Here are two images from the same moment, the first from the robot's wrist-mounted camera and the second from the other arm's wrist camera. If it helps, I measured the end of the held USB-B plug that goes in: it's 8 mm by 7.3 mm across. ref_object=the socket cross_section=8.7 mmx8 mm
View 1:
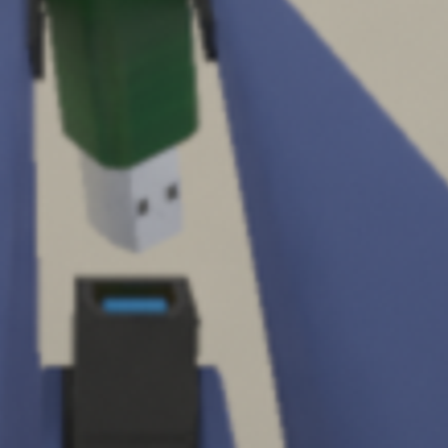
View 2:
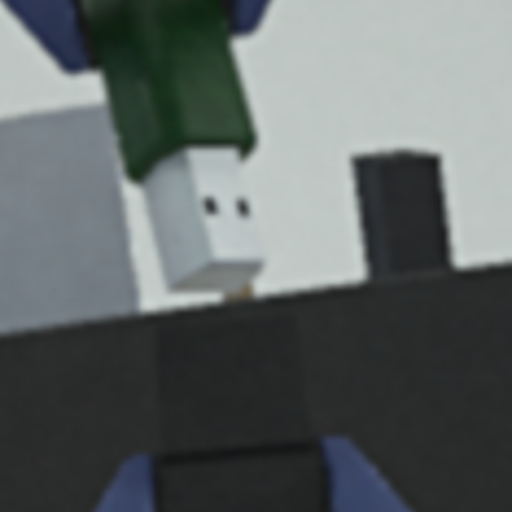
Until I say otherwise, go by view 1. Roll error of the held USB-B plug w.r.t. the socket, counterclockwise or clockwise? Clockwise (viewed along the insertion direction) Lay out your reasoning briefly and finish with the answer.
Across its leading end, its midline runs from [108, 242] to [172, 209]
Matched to the socket, that would run from [101, 230] to [179, 221]
So it's rolled about 30° counterclockwise
Answer: counterclockwise
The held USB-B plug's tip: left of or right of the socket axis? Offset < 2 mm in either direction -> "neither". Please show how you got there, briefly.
Leading end at [140, 226], socket at [135, 298]
Gap along the axis ≈ 8.5 mm
Pushed straight in, it lands at [137, 302]
Its miss has a component of 2.1 px right
Scale that way ≈ 9.62 px/mm
Offset = 2.1 / 9.62 = 0.2 mm
Answer: neither
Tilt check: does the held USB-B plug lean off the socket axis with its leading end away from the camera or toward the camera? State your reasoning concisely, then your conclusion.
If it were straight, the held USB-B plug would be seen about 70° from end-on
It's seen about 50° from end-on
Its rear end leans 70 - 50 = 20° toward the camera, so its leading end points away from the camera
Answer: away
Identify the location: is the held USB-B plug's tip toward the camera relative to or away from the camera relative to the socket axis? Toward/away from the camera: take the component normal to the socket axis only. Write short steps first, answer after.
View 1: leading end at [140, 226], socket at [135, 298]
View 2: leading end at [222, 278], socket at [228, 359]
Let g be the gap along the axis, d the offset away from view 1's camera, and s the offset to the right in view 1
s ≈ 0.2 mm
In view 1 it looks 7.3 mm out along the axis: 0.92 g + 0.4 d = 7.3
In view 2 it looks 7.5 mm out along the axis: 0.82 g - 0.58 d + 0.05 s = 7.5
Solving: g = 8.4 mm, d = -1.1 mm
Answer: toward
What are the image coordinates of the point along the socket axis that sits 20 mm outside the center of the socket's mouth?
[143, 113]
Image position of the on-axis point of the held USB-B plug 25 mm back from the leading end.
[119, 16]
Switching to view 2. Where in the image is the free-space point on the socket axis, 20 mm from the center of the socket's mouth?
[212, 195]
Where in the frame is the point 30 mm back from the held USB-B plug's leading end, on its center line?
[152, 8]
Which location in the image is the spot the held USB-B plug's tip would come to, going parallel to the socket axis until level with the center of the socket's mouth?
[229, 352]
